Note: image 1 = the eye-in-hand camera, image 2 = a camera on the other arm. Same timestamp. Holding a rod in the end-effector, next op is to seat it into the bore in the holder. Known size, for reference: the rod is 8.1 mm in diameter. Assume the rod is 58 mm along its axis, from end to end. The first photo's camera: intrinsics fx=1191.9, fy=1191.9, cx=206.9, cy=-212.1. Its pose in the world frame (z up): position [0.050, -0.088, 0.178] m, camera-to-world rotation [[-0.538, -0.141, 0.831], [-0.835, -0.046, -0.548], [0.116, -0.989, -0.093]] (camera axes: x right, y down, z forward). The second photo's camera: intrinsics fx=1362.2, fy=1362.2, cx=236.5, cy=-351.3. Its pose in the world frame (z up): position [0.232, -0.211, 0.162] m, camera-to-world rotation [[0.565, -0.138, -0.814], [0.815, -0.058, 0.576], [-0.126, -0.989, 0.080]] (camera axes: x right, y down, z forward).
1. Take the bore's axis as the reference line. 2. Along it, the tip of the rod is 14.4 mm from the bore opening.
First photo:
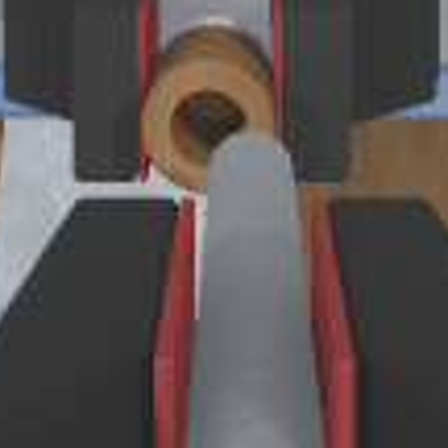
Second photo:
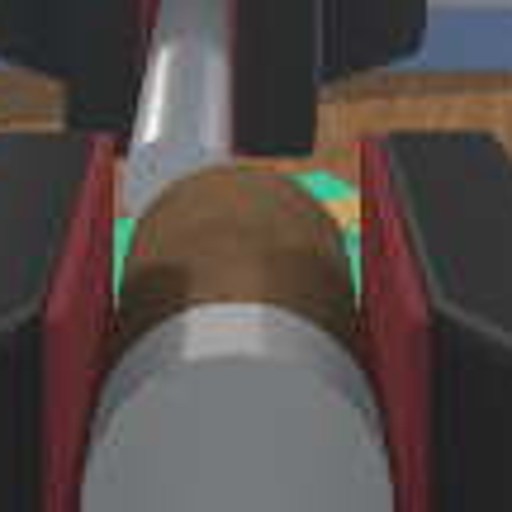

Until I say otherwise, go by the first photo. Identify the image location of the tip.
(251, 171)

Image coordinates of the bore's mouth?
(208, 128)

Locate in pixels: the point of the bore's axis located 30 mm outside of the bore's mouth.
(196, 232)

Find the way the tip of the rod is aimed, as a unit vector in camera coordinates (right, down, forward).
[0.03, -0.01, 1.00]

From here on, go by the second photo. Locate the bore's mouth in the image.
(237, 274)

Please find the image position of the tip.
(175, 188)

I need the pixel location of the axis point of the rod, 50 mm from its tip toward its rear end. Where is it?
(194, 12)

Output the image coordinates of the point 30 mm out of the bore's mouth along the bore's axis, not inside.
(237, 117)

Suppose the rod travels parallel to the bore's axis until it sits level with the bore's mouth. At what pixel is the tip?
(165, 275)

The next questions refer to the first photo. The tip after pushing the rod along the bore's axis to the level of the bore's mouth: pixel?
(250, 128)

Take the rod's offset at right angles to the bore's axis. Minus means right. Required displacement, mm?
4.7 mm

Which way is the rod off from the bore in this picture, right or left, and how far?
Right, 4.7 mm

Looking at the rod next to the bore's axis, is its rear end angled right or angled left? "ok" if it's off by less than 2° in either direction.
ok
